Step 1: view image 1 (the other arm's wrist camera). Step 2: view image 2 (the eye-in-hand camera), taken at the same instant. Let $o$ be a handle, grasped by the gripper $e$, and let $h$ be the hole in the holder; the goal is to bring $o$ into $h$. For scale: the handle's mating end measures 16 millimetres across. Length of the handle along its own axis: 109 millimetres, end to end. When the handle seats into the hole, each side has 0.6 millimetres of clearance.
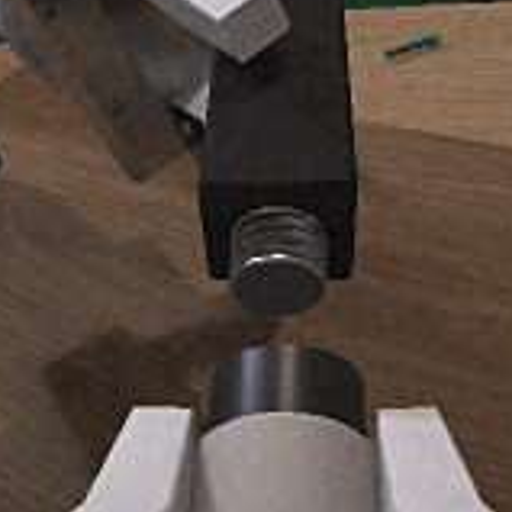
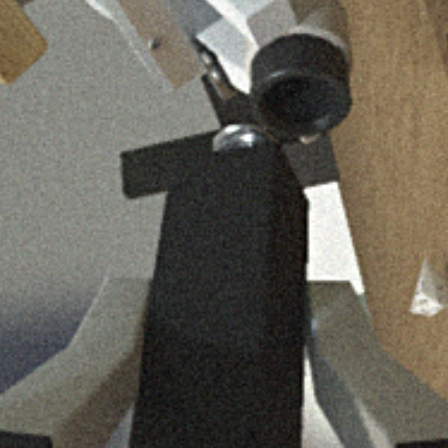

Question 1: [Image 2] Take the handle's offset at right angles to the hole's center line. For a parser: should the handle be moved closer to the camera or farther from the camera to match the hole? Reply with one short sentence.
It should be moved closer to the camera.

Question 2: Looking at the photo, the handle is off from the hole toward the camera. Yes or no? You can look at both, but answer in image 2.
No

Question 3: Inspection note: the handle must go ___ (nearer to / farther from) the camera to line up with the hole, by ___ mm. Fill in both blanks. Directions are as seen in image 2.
Nearer to, 3 mm

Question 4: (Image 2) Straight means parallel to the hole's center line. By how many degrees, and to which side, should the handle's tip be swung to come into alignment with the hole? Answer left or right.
2.4 degrees, left

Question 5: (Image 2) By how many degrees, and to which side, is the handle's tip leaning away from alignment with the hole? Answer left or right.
2.4 degrees, right

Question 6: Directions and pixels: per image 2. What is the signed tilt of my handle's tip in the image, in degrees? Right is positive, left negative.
2.4°

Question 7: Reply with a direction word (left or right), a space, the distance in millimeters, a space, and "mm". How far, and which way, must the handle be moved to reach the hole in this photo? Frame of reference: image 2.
right 13 mm

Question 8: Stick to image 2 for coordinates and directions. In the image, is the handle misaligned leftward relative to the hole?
Yes
